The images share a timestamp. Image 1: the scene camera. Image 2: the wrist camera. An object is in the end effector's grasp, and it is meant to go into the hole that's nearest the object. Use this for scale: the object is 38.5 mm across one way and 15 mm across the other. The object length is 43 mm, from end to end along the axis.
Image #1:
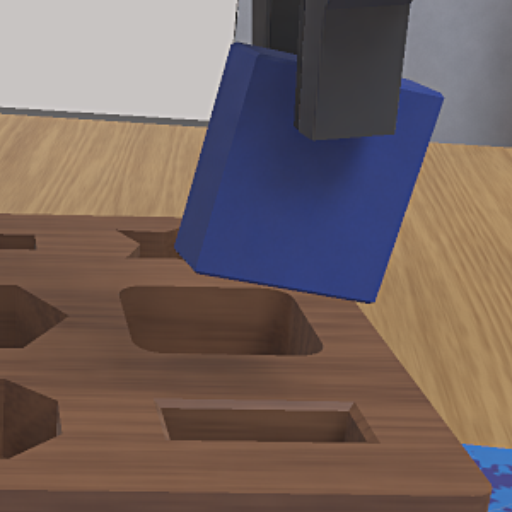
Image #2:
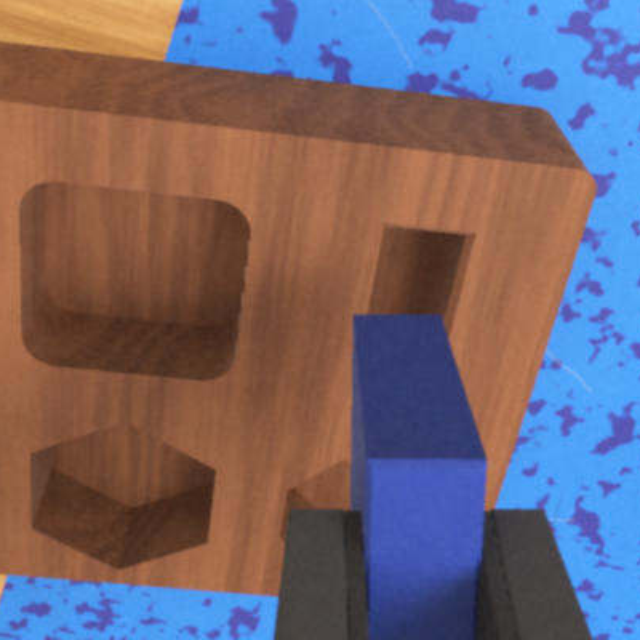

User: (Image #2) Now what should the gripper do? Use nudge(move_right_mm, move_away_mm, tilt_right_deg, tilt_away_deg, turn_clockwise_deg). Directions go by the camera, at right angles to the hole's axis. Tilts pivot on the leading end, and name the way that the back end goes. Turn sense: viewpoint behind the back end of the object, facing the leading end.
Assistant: nudge(5.6, 1.7, -1, 11, 8)
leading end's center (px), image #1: [272, 278]
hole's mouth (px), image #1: [263, 420]
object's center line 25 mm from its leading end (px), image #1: [309, 158]
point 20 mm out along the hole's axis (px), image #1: [273, 330]
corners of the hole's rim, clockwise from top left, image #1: [161, 401], [349, 404], [371, 439], [171, 436]
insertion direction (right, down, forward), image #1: [-0.03, 0.92, 0.39]
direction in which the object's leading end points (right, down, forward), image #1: [-0.22, 0.91, 0.34]
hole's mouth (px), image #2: [407, 316]
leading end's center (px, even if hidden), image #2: [393, 412]
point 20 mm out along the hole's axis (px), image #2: [419, 381]
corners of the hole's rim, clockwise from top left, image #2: [384, 229], [467, 238], [428, 394], [353, 386]
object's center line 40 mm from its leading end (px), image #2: [419, 577]
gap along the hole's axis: 29.0 mm
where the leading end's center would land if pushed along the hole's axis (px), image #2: [380, 313]
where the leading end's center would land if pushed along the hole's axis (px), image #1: [257, 408]
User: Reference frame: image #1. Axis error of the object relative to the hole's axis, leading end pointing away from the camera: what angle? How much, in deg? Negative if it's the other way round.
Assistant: -5
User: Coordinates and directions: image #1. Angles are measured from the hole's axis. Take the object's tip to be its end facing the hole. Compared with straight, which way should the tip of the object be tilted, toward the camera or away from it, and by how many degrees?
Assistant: Away from the camera, 5°
